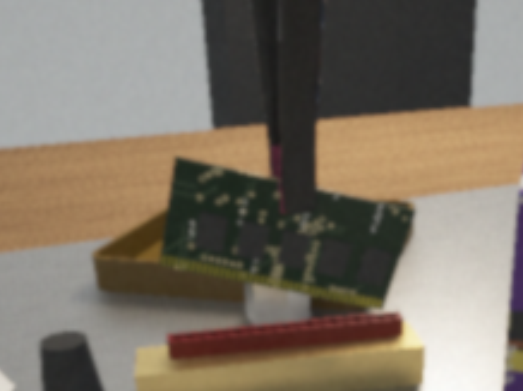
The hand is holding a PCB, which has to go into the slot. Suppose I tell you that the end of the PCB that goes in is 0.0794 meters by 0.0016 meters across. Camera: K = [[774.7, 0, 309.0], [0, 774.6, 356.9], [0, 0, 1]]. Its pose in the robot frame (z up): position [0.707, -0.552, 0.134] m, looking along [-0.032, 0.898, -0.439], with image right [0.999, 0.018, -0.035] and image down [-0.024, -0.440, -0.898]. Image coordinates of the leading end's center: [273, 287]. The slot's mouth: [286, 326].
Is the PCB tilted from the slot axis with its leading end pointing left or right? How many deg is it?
15° left
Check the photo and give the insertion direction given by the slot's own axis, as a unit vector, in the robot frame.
[0.00, 0.00, -1.00]
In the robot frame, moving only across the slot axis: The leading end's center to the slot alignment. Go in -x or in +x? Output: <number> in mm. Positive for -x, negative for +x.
-3.9
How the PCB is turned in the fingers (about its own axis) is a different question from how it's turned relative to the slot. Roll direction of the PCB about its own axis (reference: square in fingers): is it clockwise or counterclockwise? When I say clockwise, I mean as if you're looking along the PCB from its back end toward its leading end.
clockwise
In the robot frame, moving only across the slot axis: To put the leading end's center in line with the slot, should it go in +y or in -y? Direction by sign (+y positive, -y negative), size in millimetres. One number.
0.9
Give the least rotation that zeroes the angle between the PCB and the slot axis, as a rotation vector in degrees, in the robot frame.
[-7, -16, 0]
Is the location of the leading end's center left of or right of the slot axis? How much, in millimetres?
4.0 mm left
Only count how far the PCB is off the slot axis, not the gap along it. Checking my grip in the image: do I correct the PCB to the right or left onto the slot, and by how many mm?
Right, 4.0 mm
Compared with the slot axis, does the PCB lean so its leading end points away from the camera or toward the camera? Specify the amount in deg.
9° away
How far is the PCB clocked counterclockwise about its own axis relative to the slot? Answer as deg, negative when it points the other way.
-8
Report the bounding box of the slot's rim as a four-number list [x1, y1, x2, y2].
[171, 313, 398, 339]
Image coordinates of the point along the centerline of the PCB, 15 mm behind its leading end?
[282, 249]
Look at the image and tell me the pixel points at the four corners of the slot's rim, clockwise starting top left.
[171, 335], [395, 313], [398, 317], [171, 339]
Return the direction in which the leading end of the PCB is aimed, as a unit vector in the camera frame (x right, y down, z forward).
[-0.23, 0.81, 0.54]
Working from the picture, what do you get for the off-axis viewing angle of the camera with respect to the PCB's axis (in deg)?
62
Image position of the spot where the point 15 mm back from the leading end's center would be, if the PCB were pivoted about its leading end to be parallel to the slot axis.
[270, 245]
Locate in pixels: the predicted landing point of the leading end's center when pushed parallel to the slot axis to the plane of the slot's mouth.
[275, 327]
